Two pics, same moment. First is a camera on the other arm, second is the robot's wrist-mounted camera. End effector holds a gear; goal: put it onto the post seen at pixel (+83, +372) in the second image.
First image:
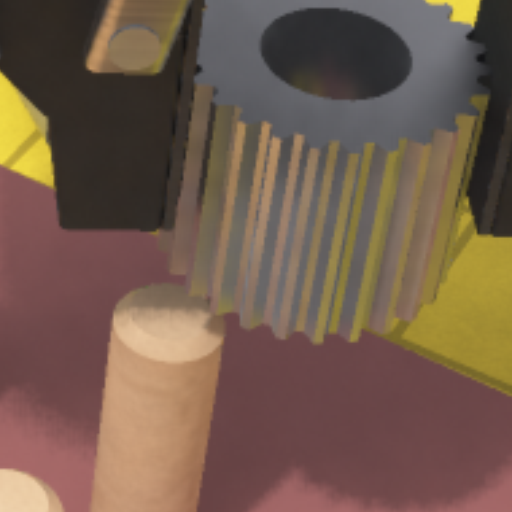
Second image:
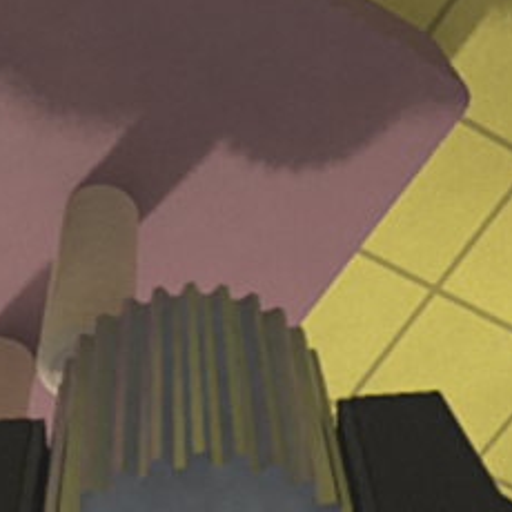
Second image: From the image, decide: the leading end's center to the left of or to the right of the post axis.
Right

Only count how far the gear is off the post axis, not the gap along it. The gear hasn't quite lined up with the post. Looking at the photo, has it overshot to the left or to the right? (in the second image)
It has overshot to the right.

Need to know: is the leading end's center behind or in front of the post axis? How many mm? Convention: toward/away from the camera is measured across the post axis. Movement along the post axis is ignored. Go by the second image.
3 mm in front

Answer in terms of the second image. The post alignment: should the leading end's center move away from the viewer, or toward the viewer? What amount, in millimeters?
3 mm away

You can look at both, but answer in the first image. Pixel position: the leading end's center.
[301, 240]

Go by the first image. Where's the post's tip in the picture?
[170, 311]

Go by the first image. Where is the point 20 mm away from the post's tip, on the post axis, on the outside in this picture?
[192, 156]

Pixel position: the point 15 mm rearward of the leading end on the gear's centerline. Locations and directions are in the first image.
[323, 121]

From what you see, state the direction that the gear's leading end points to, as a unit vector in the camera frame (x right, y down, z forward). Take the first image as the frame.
[-0.06, 0.77, 0.64]

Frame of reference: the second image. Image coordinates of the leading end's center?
[192, 395]

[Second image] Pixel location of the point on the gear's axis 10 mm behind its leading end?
[195, 467]

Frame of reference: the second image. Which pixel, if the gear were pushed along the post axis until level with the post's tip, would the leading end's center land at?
[190, 348]

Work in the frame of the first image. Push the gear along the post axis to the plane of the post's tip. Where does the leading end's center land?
[291, 296]
